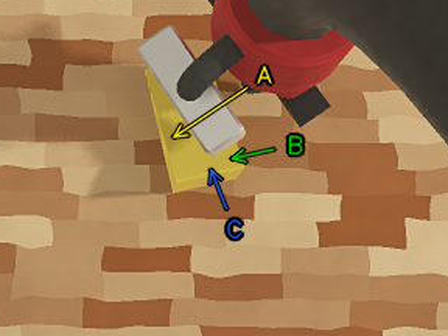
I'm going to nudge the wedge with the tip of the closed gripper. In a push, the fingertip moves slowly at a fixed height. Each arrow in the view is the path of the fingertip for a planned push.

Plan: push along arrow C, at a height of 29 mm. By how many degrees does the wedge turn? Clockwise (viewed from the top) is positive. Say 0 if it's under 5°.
0
